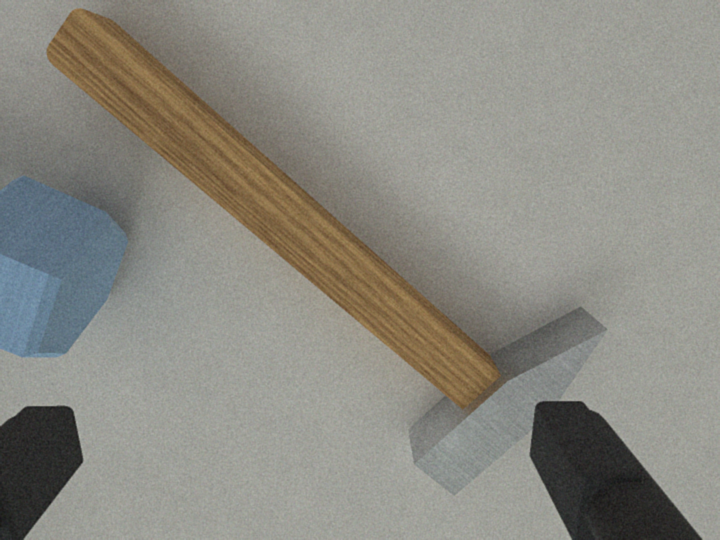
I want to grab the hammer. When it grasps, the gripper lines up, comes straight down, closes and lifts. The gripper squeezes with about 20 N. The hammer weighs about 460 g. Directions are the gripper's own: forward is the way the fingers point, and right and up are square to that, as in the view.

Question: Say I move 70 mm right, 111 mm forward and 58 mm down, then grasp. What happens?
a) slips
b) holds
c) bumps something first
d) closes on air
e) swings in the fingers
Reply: b

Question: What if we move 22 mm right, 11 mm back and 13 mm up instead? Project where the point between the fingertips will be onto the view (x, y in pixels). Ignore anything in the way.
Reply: (425, 405)
